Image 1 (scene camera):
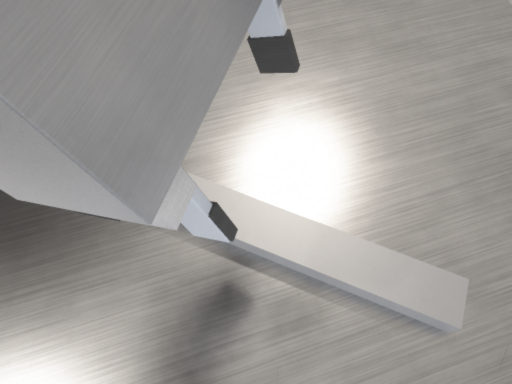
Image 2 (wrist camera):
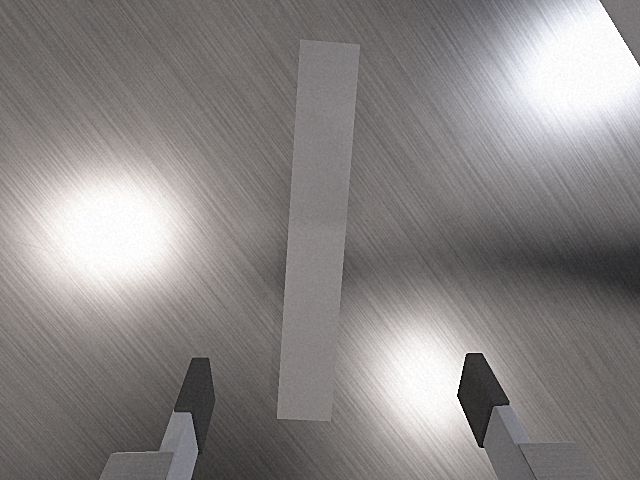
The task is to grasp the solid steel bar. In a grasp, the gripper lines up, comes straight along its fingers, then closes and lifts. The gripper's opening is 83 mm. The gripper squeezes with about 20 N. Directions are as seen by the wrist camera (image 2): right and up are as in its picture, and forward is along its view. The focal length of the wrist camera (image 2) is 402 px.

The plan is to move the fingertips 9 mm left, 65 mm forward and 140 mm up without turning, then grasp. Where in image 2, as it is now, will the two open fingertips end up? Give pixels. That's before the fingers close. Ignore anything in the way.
(229, 49) and (396, 51)

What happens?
The fingers miss it, and close on air.

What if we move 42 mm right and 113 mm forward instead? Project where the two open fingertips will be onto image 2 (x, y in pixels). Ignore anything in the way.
(331, 315) and (464, 313)

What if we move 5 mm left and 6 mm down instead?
(196, 398) and (444, 393)

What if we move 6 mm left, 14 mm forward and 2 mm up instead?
(205, 360) and (430, 356)

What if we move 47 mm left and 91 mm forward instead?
(172, 323) and (321, 321)
